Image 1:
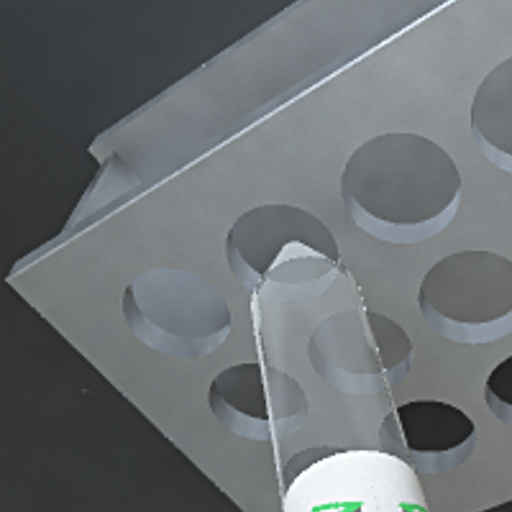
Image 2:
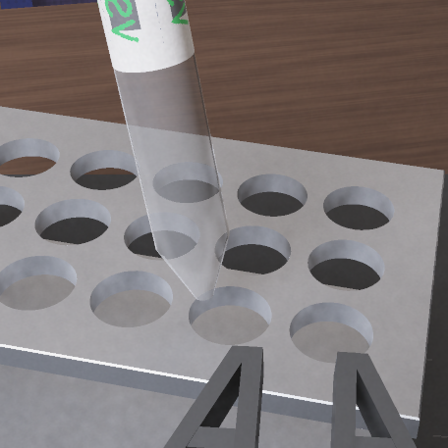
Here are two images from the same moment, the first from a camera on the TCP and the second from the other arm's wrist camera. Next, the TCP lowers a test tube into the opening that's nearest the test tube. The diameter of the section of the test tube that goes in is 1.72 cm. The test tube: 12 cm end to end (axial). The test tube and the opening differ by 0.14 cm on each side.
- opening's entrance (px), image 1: (282, 255)
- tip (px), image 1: (294, 253)
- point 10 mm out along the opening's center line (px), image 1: (274, 287)
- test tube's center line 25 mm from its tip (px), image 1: (315, 340)
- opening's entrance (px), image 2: (230, 314)
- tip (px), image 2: (204, 295)
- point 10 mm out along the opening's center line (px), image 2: (230, 283)
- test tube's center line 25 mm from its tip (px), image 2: (184, 202)
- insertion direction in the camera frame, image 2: [-0.05, 0.82, 0.58]
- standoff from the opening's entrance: 7.3 mm
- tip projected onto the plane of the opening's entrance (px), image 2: (204, 317)
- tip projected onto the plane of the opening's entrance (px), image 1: (300, 230)
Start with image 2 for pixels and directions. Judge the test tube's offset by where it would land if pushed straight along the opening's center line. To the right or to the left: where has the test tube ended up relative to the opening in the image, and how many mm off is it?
To the left, 6.1 mm
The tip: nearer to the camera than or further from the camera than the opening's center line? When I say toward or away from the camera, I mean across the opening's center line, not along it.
nearer
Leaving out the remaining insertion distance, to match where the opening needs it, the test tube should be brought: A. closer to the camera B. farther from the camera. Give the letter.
B
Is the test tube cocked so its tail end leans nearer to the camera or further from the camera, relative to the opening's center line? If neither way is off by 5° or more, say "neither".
further
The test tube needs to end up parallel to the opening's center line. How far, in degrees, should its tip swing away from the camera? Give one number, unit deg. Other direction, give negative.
11
